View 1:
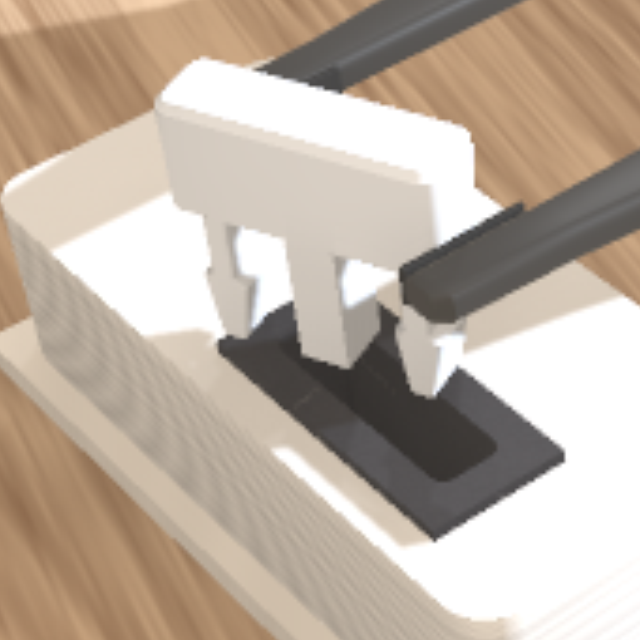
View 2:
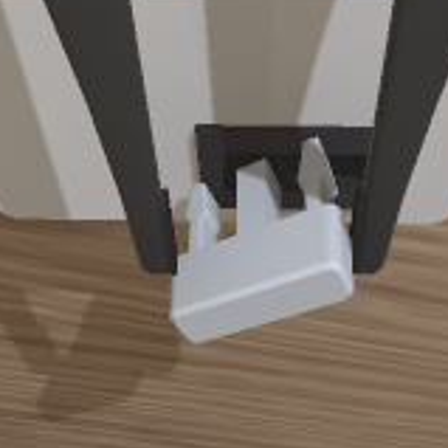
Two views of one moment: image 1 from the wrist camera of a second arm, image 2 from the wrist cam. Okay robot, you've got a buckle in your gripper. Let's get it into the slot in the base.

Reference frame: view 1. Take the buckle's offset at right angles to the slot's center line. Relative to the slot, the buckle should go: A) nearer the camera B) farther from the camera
A
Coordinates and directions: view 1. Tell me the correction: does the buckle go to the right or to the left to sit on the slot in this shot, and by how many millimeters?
To the right, 4.2 millimeters
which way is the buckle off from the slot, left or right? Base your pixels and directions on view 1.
left
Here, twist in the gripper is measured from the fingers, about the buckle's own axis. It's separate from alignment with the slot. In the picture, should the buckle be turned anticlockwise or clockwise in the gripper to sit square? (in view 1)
clockwise
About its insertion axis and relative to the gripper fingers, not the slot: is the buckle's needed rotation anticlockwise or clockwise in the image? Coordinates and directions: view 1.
clockwise
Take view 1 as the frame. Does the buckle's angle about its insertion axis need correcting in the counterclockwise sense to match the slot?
No.
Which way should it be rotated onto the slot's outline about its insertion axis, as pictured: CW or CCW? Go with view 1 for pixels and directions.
CW
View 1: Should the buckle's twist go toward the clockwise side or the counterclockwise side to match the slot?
clockwise
